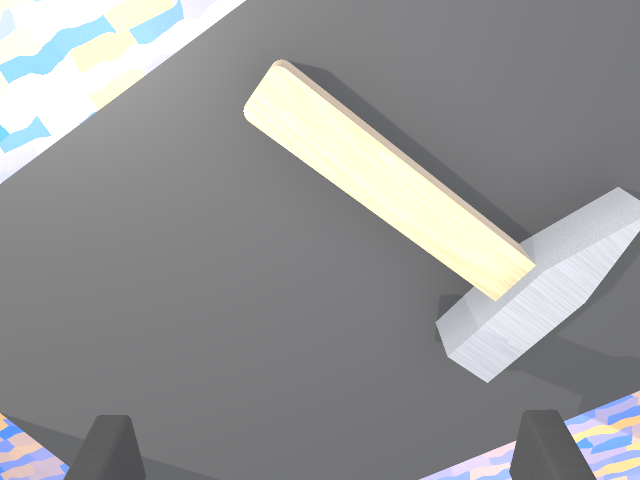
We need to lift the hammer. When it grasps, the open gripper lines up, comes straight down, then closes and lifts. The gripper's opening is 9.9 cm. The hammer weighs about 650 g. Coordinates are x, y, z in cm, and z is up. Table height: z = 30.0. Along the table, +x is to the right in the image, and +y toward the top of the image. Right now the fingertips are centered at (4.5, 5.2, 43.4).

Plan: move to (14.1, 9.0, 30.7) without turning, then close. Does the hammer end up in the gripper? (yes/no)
no

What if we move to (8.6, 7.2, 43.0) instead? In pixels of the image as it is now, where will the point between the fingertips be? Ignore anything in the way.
(490, 373)

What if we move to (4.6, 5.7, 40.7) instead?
(329, 357)

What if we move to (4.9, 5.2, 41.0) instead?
(338, 377)

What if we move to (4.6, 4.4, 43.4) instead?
(333, 465)

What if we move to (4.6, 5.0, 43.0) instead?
(330, 435)
